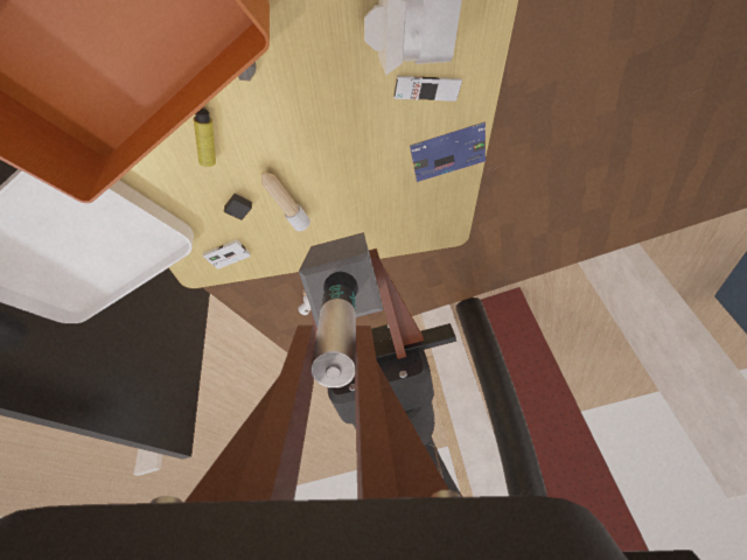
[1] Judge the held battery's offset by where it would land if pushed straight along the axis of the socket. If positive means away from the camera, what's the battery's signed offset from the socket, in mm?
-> +3 mm
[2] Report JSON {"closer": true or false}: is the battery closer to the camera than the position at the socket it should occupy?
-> {"closer": false}
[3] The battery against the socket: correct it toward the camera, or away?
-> toward the camera
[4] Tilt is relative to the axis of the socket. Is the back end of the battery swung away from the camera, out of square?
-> Yes
